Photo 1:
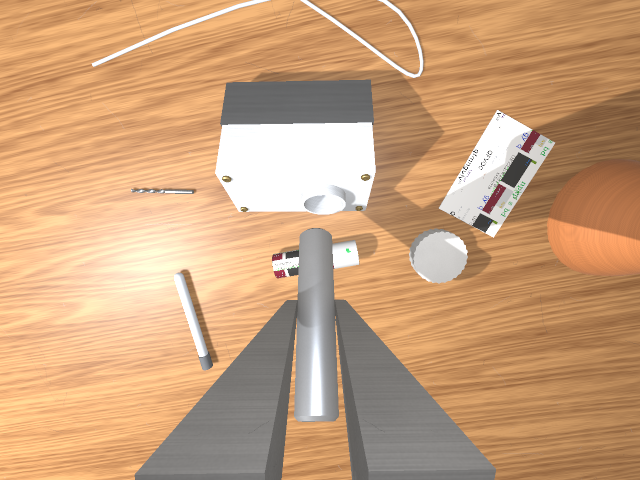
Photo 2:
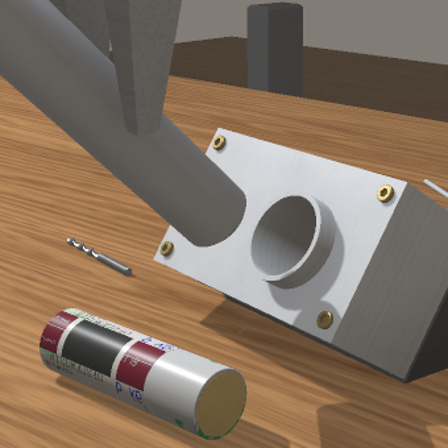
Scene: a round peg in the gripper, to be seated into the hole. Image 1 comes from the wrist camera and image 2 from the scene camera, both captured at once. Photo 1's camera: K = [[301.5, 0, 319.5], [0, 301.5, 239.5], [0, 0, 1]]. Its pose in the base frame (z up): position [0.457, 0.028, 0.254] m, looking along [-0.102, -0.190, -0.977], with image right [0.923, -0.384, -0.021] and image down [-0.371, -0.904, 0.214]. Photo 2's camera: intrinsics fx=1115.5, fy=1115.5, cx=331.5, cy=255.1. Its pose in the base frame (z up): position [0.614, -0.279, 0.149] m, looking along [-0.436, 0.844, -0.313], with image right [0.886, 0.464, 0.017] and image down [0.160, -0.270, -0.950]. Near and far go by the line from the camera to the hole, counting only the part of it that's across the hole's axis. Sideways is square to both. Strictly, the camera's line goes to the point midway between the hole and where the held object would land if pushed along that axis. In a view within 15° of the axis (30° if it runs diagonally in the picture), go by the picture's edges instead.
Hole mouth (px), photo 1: [323, 204]
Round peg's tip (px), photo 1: [315, 235]
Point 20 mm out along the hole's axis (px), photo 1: [323, 231]
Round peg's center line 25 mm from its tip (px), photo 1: [315, 268]
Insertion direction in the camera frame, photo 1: [0.00, -0.93, 0.36]
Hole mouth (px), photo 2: [282, 235]
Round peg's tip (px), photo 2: [220, 219]
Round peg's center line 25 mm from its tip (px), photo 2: [169, 172]
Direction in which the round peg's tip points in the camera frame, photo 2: [0.52, 0.52, 0.67]
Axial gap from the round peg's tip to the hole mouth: 20.6 mm
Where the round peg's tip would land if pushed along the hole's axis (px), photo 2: [265, 244]
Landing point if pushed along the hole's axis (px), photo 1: [315, 208]
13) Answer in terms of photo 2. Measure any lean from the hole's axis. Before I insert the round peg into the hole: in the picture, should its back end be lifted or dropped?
Dropped
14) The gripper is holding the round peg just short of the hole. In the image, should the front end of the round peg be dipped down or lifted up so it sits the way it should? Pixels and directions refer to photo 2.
up
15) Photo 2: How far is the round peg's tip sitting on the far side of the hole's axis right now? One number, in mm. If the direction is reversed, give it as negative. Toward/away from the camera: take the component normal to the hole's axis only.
+4.9
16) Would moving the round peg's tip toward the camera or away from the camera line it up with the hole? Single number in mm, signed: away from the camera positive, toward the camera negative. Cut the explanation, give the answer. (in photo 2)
-4.9
